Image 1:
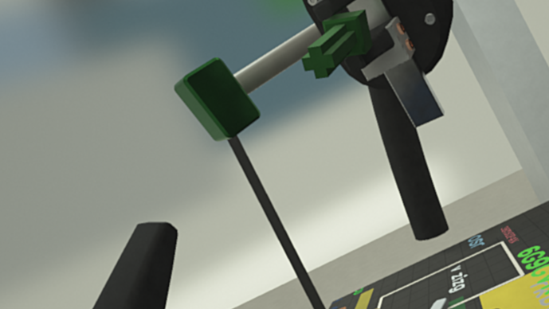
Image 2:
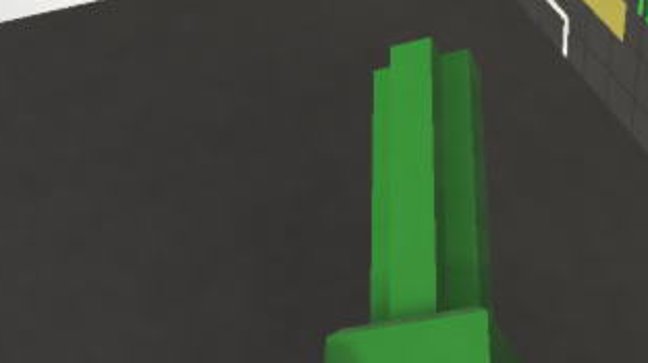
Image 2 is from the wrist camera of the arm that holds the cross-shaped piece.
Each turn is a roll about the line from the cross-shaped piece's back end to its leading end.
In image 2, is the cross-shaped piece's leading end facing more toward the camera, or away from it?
away
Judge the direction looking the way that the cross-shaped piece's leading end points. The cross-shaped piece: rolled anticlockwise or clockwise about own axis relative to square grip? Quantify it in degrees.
19 deg anticlockwise
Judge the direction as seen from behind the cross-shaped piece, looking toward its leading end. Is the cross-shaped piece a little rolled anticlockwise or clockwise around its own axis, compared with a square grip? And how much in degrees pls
19 deg anticlockwise
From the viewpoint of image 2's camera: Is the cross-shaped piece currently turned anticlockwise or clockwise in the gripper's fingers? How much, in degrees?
19 deg anticlockwise
